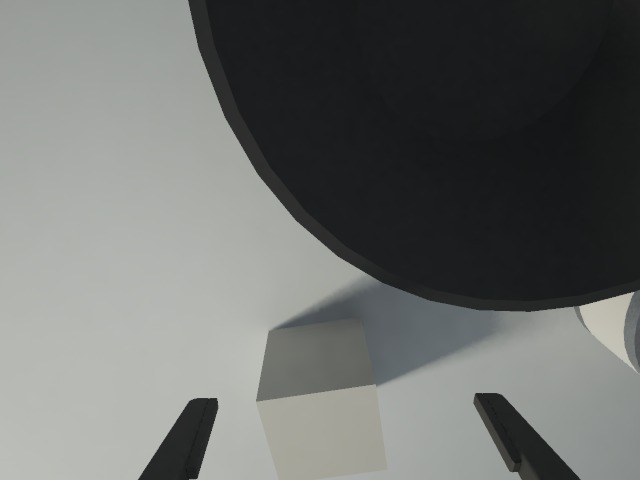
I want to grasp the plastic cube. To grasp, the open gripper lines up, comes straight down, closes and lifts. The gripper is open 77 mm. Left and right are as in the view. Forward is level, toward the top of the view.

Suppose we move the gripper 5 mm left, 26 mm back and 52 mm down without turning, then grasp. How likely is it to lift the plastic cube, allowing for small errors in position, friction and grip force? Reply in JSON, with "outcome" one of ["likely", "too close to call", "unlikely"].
{"outcome": "likely"}

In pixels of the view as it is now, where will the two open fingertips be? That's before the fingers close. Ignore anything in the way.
(238, 358) and (407, 355)

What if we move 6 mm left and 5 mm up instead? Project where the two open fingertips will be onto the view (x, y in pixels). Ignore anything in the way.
(192, 415) and (458, 410)

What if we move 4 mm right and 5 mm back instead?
(232, 414) and (483, 409)

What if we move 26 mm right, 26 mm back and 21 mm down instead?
(306, 412) and (507, 408)

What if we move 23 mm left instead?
(140, 403) and (397, 398)

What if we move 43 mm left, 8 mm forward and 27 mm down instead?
(112, 328) and (327, 325)
